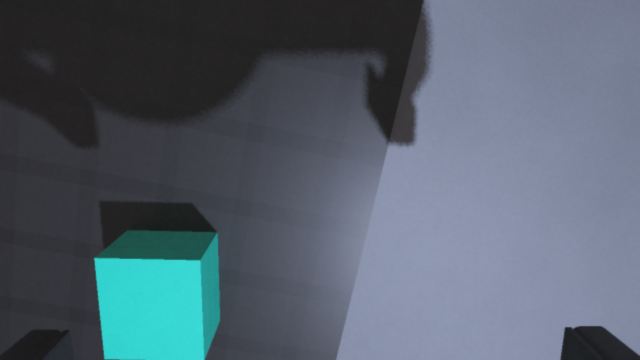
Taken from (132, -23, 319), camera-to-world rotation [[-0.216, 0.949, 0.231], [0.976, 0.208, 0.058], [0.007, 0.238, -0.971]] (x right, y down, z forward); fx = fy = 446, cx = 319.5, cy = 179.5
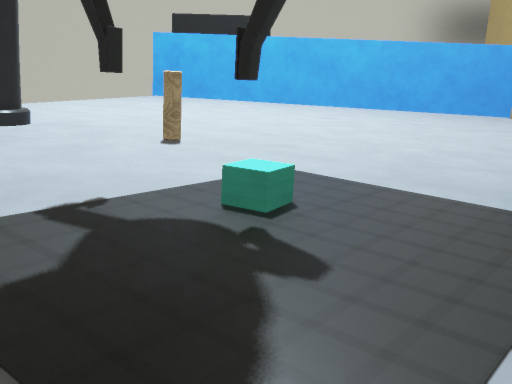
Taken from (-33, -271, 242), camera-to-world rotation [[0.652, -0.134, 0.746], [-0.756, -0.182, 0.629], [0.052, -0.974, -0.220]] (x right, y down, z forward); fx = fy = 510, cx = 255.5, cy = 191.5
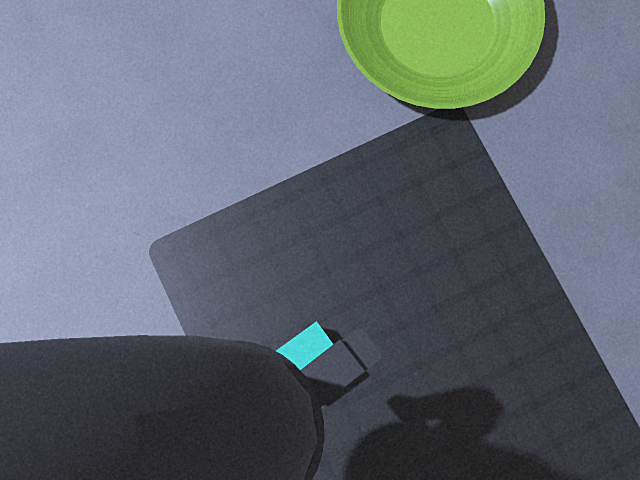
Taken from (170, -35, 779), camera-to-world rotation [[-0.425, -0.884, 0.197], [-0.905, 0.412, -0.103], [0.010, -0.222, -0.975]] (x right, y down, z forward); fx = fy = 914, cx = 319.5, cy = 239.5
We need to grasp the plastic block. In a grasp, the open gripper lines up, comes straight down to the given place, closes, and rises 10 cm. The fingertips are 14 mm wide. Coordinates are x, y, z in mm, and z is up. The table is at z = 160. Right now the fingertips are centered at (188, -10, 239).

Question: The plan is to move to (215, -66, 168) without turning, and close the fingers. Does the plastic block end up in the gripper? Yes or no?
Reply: Yes

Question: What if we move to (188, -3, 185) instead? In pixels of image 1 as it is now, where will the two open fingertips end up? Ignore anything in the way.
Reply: (187, 257) and (492, 255)
